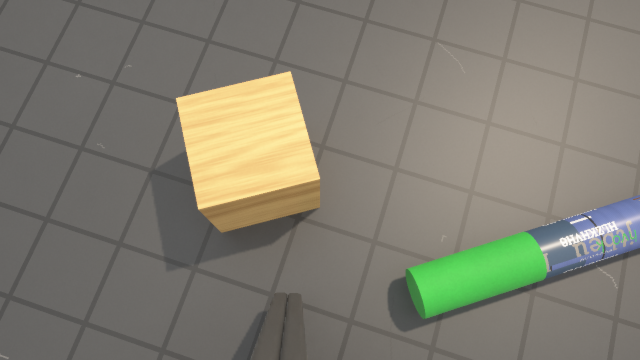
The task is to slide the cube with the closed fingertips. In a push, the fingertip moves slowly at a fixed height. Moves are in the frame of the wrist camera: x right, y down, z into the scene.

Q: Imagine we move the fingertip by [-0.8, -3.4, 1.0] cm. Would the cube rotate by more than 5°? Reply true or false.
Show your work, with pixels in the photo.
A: The push goes from [287, 298] to [265, 188].
In the photo, it goes mostly up.
The center of mass is at [253, 157]. Projected to the push's height, it's at [255, 163].
The push's line passes through the center of mass.
Pushing up, through the center of mass, slides it with almost no turn.
Answer: false

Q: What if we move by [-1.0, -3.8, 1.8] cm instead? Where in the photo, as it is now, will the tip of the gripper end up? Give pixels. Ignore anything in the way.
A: [262, 176]
